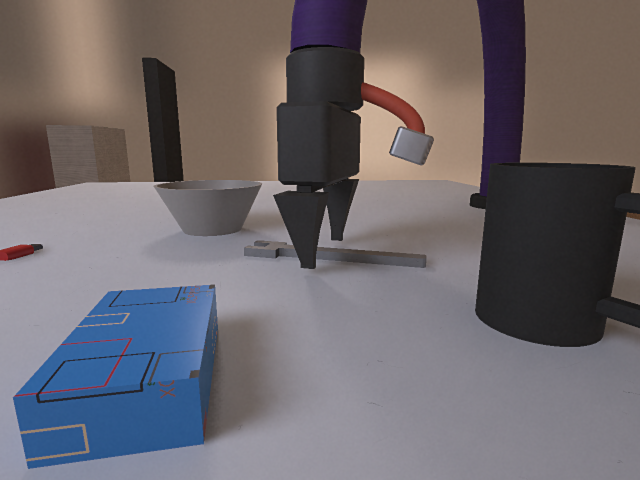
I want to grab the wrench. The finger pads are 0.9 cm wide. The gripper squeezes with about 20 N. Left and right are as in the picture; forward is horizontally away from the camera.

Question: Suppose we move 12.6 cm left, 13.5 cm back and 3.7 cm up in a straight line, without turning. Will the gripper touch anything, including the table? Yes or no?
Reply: No
